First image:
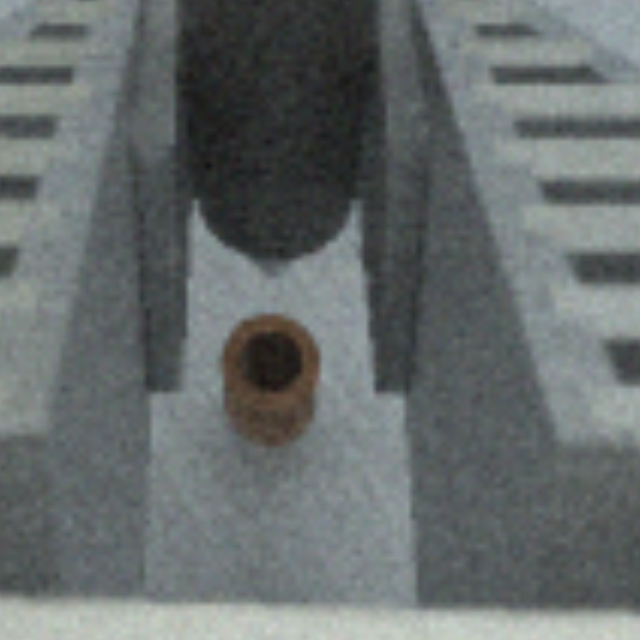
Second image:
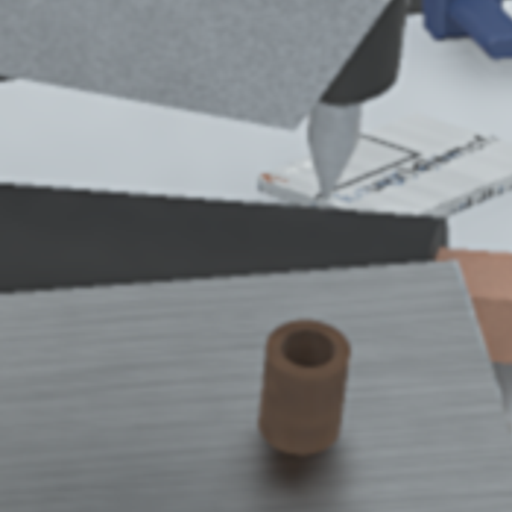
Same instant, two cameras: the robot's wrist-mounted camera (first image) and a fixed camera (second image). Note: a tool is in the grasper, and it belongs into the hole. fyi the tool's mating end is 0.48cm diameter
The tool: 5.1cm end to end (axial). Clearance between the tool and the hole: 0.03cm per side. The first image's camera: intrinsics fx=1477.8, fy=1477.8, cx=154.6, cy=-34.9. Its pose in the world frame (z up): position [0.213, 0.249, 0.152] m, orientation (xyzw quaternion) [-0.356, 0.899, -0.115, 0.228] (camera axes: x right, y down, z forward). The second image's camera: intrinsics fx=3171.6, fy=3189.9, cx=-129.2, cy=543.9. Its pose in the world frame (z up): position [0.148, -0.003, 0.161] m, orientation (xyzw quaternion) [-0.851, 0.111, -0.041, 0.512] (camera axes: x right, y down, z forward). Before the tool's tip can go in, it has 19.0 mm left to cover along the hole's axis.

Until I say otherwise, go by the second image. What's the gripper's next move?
It's lined up and straight, so push it straight in.
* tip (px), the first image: (272, 275)
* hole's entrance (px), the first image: (270, 361)
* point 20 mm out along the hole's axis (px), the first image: (272, 270)
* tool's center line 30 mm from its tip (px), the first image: (276, 71)
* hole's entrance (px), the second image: (308, 348)
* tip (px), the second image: (325, 197)
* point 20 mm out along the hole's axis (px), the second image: (326, 189)
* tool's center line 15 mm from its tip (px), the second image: (341, 68)
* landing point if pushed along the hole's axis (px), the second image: (308, 348)
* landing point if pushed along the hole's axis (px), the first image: (270, 361)
